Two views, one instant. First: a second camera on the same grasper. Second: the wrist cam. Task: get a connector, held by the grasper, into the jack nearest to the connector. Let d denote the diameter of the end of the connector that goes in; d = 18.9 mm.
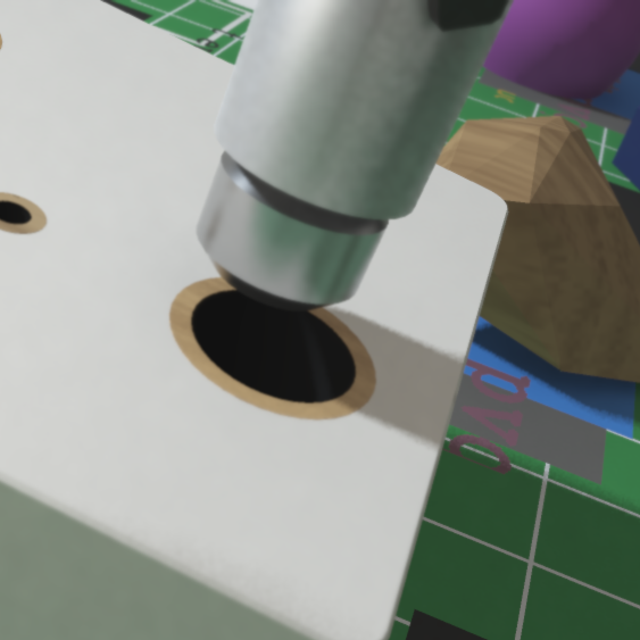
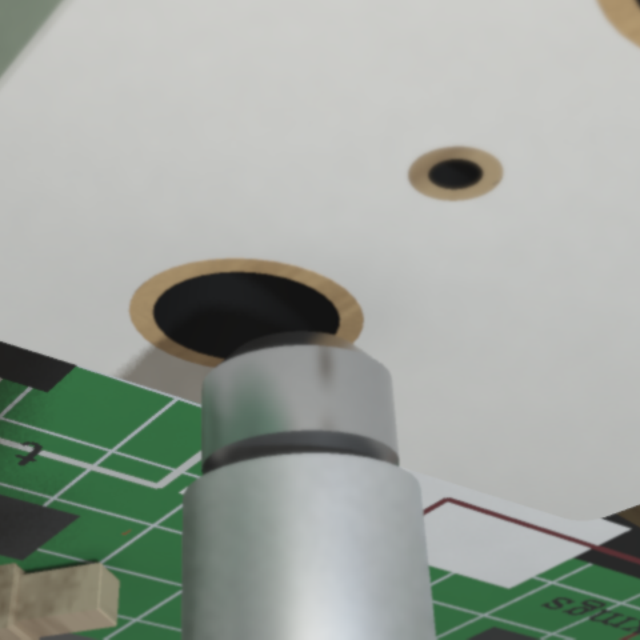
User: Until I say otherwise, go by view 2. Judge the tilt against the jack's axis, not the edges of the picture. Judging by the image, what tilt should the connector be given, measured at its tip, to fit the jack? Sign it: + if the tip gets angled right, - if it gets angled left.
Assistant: 4°

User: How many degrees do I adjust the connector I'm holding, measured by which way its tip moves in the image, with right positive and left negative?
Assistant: 4°

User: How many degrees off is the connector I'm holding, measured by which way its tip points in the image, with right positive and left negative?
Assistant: -4°

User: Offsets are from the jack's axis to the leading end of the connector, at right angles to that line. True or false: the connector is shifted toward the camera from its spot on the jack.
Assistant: True

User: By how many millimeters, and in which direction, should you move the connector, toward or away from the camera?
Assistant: 1.2 mm away from the camera

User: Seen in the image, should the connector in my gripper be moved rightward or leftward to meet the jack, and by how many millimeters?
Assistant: Leftward, 5.2 mm
